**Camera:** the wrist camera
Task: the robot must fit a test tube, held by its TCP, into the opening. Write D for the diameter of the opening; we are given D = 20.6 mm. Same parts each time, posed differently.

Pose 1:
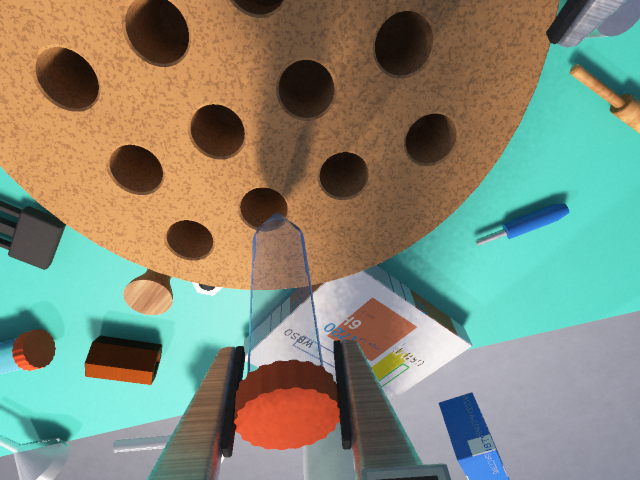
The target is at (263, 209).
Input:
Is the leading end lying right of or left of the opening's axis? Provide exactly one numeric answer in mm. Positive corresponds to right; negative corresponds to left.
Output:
6
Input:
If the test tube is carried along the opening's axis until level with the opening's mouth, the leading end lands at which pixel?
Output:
(277, 210)
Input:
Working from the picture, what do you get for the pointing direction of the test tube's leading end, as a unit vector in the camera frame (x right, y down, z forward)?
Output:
[-0.12, -0.56, 0.82]

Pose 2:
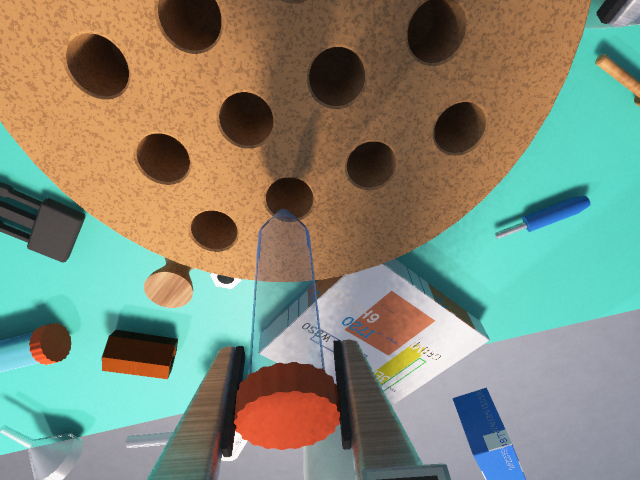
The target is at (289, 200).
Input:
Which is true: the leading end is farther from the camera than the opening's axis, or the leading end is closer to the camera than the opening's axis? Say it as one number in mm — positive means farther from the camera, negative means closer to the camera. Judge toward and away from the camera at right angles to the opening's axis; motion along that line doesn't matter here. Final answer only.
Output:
3
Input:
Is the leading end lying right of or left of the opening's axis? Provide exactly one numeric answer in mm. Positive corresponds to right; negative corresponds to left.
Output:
-2
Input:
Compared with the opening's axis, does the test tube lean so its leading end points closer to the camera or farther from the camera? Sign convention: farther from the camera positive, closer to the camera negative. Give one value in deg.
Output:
-2
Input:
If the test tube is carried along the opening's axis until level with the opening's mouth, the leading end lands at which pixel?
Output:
(283, 205)
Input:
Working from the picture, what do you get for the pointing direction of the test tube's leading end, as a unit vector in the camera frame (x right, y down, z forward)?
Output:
[-0.09, -0.58, 0.81]

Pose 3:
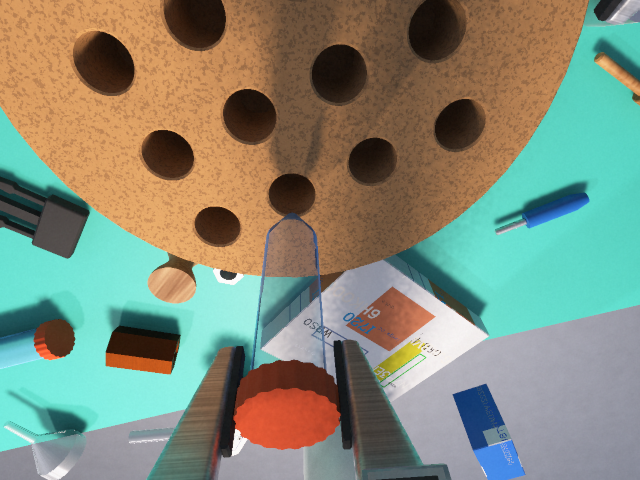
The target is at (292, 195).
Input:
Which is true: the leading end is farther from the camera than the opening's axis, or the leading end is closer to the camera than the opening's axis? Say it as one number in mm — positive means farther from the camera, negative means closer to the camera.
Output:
5
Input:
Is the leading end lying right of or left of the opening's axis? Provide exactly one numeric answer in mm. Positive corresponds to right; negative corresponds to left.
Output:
0
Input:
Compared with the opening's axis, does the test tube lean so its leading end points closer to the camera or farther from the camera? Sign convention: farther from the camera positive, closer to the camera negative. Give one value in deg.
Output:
0
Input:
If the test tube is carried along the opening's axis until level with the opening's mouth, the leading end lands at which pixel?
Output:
(292, 206)
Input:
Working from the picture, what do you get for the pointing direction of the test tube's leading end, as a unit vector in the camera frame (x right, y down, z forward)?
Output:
[-0.05, -0.56, 0.83]

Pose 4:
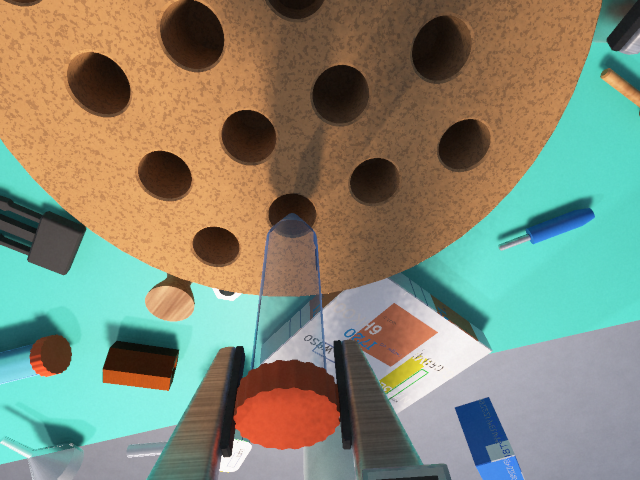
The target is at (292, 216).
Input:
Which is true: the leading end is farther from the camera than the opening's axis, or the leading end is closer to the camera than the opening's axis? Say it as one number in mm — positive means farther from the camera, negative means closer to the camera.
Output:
0
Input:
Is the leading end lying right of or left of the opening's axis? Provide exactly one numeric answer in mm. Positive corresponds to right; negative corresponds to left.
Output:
0
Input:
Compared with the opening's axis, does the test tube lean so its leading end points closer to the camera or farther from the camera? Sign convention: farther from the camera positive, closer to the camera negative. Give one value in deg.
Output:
0
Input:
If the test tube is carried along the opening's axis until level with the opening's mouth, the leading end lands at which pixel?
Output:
(292, 216)
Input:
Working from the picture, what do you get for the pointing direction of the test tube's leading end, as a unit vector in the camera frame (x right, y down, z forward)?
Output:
[-0.05, -0.56, 0.83]

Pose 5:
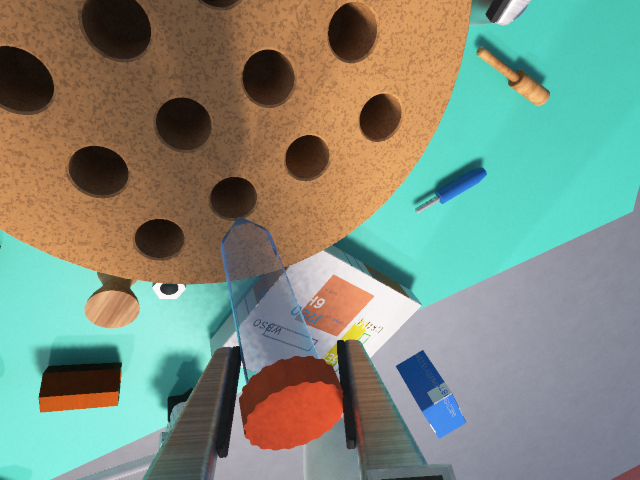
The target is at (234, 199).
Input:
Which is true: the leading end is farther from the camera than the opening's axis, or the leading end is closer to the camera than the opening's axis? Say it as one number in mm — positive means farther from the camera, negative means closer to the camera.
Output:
3
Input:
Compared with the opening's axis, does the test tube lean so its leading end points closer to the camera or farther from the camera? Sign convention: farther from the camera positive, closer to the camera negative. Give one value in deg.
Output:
0
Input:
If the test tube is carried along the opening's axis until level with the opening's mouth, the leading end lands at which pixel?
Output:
(235, 204)
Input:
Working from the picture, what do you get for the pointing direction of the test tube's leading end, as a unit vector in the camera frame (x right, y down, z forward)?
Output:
[-0.31, -0.53, 0.79]

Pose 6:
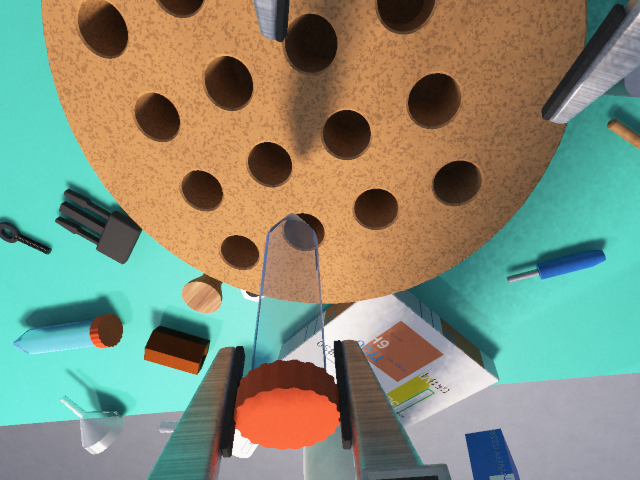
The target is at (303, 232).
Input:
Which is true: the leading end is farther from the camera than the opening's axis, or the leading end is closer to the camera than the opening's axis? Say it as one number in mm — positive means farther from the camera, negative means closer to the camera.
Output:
-18
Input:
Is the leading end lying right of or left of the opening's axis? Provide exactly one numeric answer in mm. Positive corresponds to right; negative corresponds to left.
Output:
-7
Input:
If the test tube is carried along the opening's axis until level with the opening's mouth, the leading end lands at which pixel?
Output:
(300, 196)
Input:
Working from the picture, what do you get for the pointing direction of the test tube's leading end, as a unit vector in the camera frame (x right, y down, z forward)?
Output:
[-0.05, -0.56, 0.83]

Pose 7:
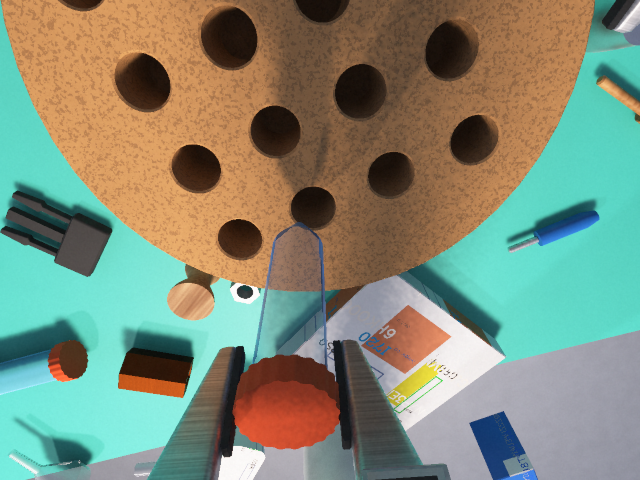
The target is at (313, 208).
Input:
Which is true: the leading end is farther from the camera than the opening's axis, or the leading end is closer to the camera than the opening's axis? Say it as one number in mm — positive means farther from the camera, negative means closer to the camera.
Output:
3
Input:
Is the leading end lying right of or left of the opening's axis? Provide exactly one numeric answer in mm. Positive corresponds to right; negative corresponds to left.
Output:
-7
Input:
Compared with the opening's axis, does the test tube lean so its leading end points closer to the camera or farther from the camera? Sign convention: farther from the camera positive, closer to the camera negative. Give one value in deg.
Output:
-2
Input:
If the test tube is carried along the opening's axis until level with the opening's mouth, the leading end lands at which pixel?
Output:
(299, 215)
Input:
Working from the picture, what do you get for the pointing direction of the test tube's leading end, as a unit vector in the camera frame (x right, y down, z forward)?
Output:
[-0.02, -0.50, 0.86]

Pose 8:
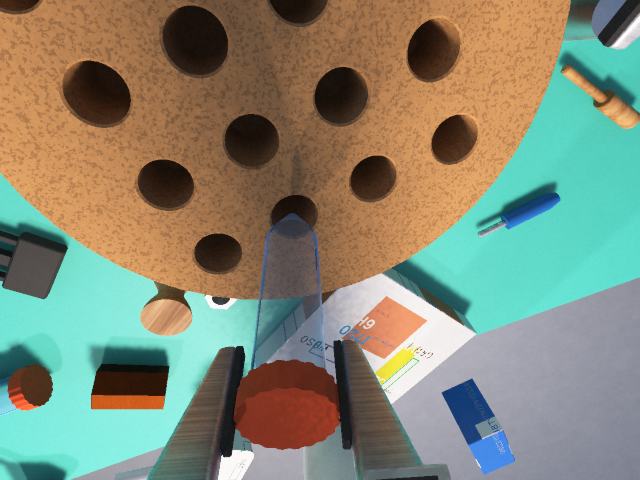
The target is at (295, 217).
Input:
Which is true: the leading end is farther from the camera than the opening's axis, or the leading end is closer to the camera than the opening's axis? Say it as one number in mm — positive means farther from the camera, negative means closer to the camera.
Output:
-2
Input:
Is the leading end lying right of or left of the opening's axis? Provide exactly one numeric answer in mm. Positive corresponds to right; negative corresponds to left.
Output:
-1
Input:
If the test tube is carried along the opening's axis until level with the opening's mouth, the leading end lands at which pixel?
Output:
(291, 214)
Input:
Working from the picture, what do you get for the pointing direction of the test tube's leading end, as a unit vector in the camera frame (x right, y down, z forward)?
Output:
[-0.05, -0.56, 0.83]
